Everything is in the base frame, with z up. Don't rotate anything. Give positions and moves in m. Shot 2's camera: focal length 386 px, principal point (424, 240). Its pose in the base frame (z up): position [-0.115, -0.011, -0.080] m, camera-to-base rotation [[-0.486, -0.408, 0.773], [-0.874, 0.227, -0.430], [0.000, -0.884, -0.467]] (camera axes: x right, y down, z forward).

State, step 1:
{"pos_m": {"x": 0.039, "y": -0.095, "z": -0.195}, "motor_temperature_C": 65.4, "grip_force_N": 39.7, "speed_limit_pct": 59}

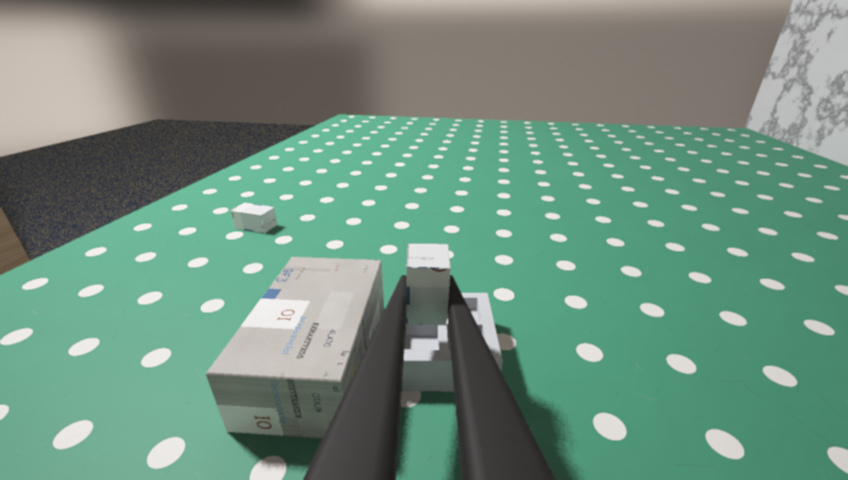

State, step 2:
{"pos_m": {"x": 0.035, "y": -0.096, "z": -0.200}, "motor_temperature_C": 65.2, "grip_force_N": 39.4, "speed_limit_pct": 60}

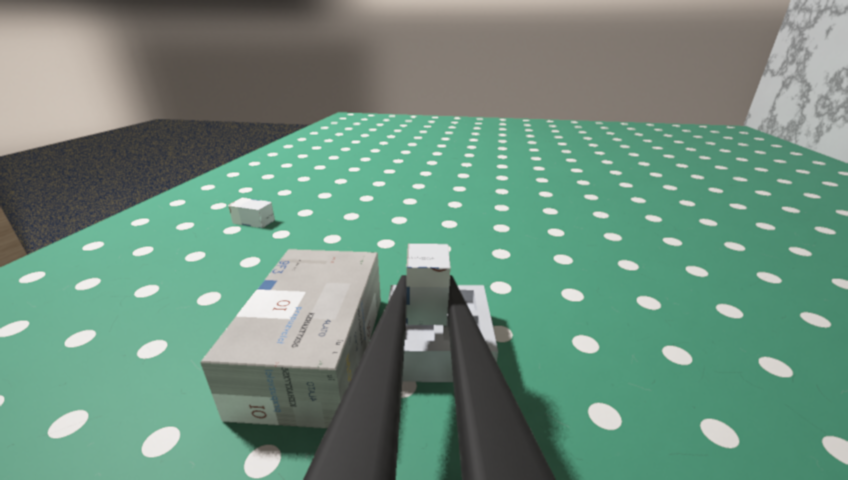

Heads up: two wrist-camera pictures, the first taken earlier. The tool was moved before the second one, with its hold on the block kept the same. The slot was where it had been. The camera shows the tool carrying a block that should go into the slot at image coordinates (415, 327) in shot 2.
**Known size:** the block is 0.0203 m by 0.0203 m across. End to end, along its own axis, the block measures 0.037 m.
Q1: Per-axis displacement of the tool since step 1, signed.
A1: {"x": -0.004, "y": -0.001, "z": -0.005}

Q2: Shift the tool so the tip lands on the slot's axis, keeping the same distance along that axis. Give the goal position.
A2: {"x": 0.045, "y": -0.094, "z": -0.200}
